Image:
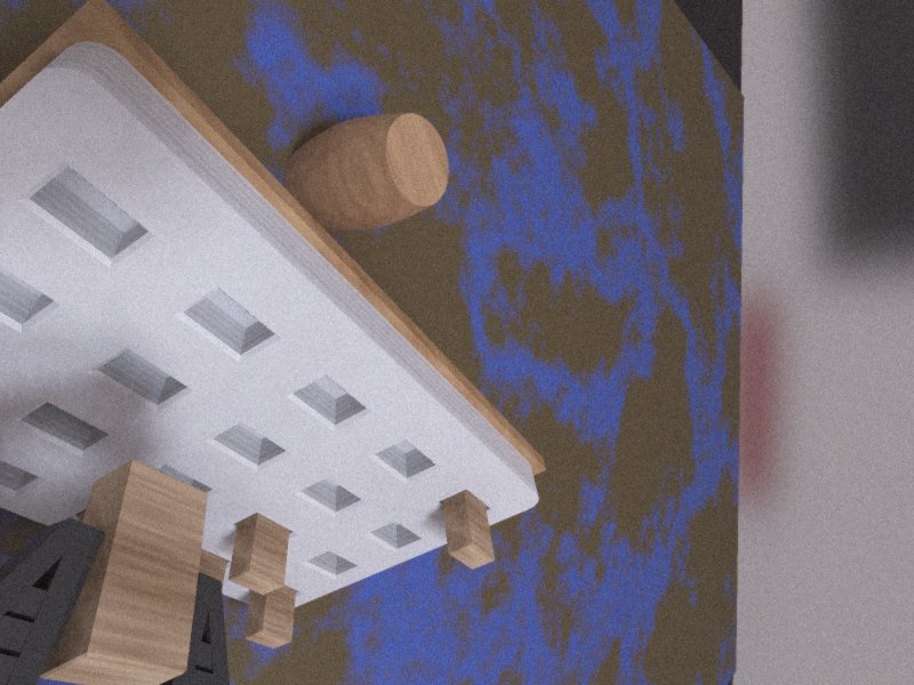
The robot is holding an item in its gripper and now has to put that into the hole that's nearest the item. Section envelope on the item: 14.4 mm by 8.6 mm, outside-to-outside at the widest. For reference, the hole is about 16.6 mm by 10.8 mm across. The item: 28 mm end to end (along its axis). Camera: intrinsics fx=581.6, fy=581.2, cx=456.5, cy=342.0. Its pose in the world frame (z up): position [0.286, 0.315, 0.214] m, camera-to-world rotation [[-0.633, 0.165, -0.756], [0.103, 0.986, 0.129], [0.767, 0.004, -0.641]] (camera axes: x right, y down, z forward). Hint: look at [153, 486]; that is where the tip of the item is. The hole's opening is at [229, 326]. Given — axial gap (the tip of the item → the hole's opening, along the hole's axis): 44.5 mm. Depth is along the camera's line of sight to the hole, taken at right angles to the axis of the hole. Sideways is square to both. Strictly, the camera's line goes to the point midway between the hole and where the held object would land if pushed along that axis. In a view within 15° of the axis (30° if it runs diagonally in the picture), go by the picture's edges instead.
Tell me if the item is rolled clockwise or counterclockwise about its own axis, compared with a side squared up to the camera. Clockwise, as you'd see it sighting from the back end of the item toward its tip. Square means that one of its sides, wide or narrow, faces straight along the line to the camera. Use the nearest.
clockwise
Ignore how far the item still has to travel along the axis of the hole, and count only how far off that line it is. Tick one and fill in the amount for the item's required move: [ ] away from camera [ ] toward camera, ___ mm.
Away from camera, 3.3 mm
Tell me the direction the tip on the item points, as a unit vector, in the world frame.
[-0.52, -0.62, -0.59]
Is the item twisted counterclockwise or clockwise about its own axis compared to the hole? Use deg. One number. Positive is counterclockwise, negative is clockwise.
-1
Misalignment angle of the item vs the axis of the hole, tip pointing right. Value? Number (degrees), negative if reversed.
-4
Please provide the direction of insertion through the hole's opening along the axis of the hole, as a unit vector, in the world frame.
[-0.58, -0.59, -0.56]
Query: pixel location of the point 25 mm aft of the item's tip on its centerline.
[120, 651]
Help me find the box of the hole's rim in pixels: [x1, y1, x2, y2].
[181, 292, 274, 358]
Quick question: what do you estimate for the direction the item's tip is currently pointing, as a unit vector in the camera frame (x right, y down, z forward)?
[-0.19, -0.70, 0.69]
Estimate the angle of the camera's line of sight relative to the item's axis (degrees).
58°
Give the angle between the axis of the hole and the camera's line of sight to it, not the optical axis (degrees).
43°
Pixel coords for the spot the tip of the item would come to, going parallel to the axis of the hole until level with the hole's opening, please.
[206, 309]
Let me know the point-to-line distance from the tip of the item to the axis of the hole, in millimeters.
6.4 mm
